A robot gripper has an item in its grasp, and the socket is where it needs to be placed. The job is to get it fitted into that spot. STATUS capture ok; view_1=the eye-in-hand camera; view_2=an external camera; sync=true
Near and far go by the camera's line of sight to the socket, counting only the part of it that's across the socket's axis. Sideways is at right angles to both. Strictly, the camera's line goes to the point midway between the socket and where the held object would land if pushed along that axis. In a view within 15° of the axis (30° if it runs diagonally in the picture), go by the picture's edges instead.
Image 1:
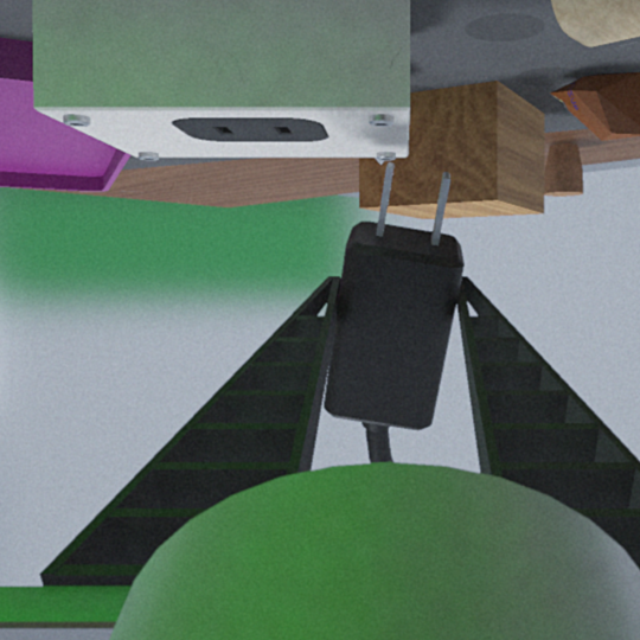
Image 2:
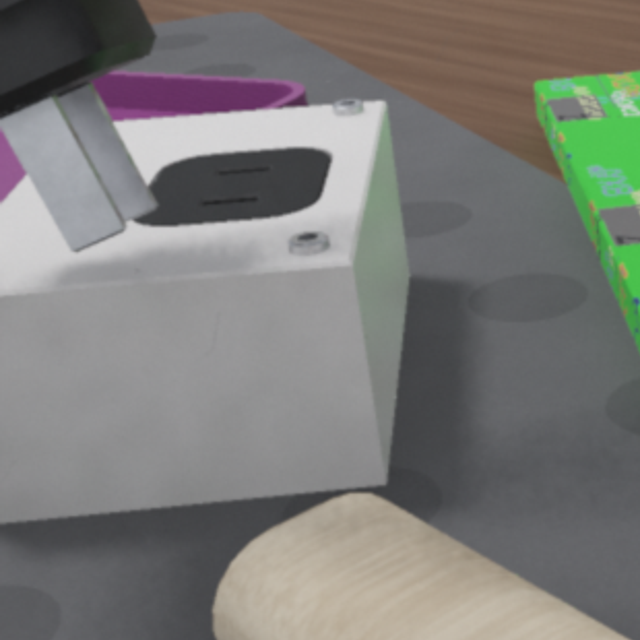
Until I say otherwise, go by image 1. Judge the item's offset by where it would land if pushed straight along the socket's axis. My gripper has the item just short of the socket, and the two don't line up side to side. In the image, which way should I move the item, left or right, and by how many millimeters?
Left, 36 mm
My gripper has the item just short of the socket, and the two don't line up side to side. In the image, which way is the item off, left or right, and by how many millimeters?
Right, 36 mm
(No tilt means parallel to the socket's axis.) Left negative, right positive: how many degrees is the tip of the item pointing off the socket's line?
7°
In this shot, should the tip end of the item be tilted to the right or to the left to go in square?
It should be tilted to the left.
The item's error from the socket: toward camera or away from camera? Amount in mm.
Away from camera, 4 mm.
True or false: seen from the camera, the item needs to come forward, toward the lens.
True
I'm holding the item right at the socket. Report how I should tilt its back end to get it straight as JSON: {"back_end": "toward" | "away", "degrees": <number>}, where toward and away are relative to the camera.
{"back_end": "toward", "degrees": 20}
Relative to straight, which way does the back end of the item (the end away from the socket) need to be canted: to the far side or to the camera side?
Camera side
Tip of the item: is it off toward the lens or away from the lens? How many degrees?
Toward the lens, 20°
